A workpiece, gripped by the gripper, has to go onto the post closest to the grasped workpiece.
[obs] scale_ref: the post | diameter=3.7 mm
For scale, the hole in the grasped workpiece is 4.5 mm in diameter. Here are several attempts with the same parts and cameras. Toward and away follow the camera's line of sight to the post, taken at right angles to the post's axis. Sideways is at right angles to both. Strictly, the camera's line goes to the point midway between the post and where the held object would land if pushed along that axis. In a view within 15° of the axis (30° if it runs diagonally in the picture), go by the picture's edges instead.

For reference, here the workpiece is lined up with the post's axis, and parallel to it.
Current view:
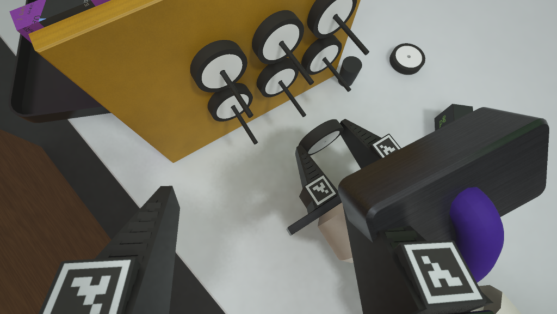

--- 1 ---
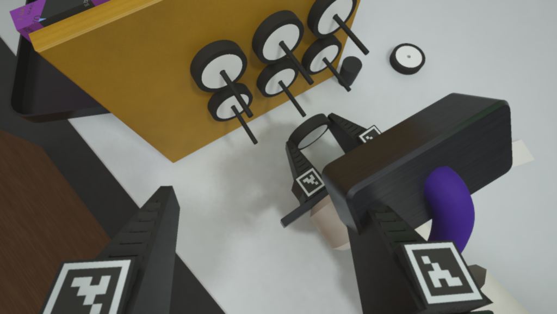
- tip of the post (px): (304, 115)
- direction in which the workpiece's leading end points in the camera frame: [-0.57, -0.78, 0.26]

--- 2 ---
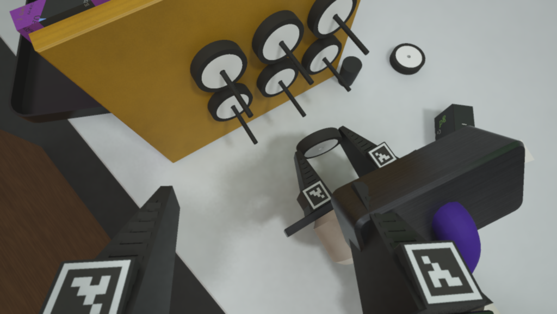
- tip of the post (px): (304, 115)
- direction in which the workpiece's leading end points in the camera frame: [-0.36, -0.88, 0.31]

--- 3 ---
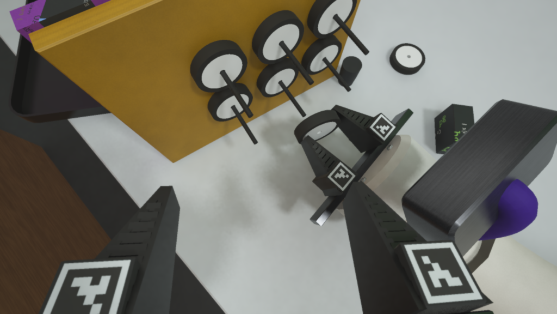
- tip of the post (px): (304, 115)
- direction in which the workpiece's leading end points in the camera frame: [-0.39, -0.87, 0.29]

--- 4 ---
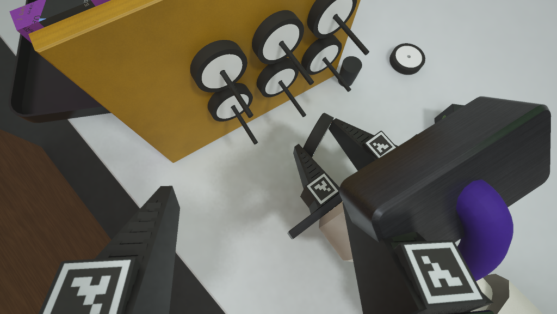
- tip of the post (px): (304, 115)
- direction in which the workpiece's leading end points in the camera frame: [-0.86, -0.49, 0.13]

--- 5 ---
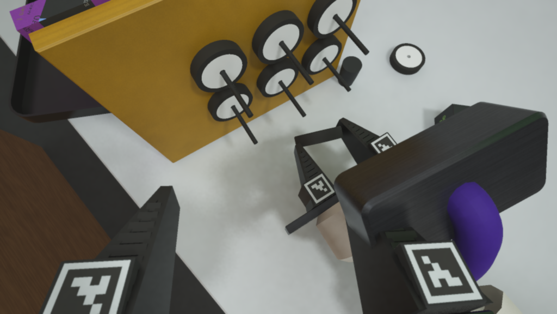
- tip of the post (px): (304, 115)
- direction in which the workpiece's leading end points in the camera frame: [-0.22, -0.97, -0.05]

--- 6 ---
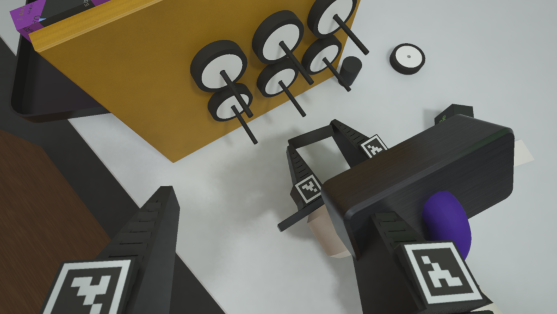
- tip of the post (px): (304, 115)
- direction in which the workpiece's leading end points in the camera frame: [-0.34, -0.94, -0.03]

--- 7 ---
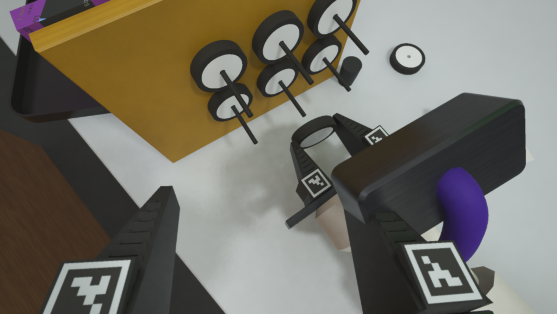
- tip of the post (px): (304, 115)
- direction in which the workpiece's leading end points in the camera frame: [-0.43, -0.86, 0.28]
